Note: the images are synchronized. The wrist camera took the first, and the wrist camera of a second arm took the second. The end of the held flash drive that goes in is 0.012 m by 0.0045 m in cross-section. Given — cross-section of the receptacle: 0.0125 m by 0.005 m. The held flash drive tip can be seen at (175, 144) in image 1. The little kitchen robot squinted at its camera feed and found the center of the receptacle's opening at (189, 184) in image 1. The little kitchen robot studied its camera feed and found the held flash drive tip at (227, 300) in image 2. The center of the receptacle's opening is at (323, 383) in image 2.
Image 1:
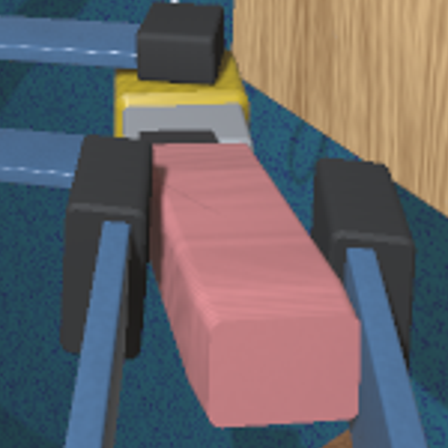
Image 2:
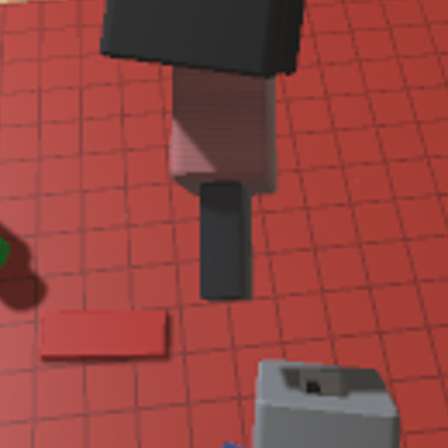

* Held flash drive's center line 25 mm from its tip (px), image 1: (214, 225)
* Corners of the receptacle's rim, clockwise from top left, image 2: (298, 369), (342, 373), (350, 398), (301, 393)
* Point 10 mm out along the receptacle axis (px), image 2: (328, 287)
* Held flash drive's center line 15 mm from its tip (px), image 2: (226, 161)
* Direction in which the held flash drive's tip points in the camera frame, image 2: [0.00, 0.95, -0.33]
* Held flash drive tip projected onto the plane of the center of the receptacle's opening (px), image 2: (222, 378)
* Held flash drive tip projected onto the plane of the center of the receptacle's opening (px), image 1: (172, 119)

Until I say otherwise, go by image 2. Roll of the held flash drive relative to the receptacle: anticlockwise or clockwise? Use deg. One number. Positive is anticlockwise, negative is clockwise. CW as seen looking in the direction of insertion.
-4.3

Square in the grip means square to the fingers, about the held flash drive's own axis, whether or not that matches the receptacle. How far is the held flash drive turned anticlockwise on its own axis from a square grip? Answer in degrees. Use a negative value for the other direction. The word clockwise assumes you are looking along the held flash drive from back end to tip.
1.1

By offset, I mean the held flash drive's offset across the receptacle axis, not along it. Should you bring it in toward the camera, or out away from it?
Out away from it

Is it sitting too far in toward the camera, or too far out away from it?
Too far in toward the camera

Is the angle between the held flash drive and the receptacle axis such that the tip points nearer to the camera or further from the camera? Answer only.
Nearer

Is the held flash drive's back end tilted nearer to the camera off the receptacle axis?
No

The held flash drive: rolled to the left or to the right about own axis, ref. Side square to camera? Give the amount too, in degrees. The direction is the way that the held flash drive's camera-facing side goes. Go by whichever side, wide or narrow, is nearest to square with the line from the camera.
6.6° left

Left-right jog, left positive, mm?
-11 mm

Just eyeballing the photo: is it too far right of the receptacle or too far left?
It's too far left.

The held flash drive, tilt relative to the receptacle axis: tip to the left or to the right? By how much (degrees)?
4.9° right

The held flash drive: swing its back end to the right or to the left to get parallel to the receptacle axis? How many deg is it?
4.9° right

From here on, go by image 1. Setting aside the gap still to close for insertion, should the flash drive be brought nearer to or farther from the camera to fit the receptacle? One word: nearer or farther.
farther

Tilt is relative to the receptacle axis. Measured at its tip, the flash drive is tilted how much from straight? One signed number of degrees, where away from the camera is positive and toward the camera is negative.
+4.0°
